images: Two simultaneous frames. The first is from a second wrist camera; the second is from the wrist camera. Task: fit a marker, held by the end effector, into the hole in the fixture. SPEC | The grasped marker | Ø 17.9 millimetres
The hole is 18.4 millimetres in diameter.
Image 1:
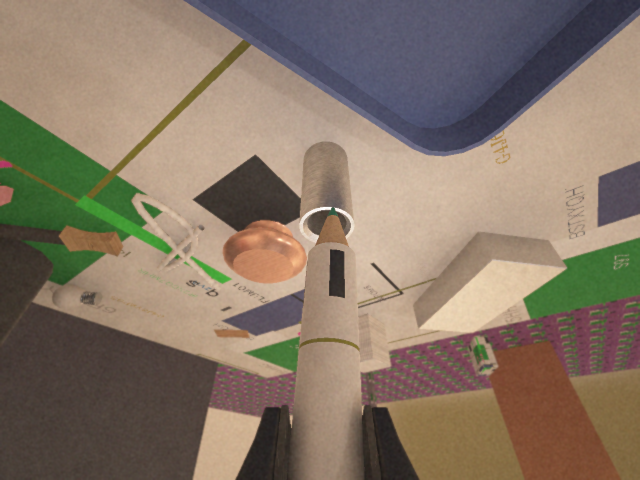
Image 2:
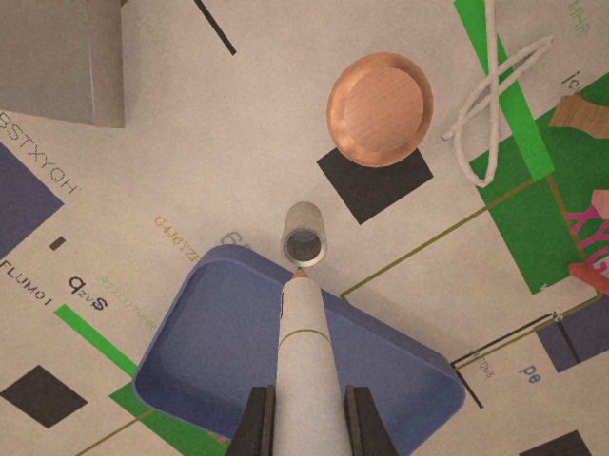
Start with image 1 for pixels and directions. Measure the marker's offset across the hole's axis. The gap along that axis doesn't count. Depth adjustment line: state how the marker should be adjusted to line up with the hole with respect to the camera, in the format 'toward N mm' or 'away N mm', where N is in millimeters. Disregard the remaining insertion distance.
away 12 mm
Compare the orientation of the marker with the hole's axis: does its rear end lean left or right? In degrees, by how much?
3 degrees left
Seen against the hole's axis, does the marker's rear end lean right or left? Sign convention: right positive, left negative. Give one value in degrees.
-3
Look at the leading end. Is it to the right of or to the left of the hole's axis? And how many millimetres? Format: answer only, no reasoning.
3 mm right
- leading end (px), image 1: (332, 208)
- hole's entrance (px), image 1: (326, 227)
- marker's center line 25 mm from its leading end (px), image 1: (331, 255)
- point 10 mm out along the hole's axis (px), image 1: (327, 243)
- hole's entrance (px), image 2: (304, 247)
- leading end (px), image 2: (299, 268)
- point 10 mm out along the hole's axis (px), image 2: (304, 255)
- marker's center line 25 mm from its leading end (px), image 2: (301, 293)
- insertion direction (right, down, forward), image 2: [0.00, -0.32, 0.95]
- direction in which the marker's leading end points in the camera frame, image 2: [-0.05, -0.32, 0.94]
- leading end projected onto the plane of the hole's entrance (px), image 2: (299, 267)
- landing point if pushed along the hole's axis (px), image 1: (332, 208)
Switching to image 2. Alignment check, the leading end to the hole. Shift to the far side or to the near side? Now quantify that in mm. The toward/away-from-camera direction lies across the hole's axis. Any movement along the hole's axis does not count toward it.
12 mm to the near side
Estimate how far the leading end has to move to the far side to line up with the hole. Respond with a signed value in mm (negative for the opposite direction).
-12
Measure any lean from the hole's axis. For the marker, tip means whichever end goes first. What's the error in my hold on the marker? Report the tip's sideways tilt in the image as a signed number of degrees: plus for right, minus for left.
-3°
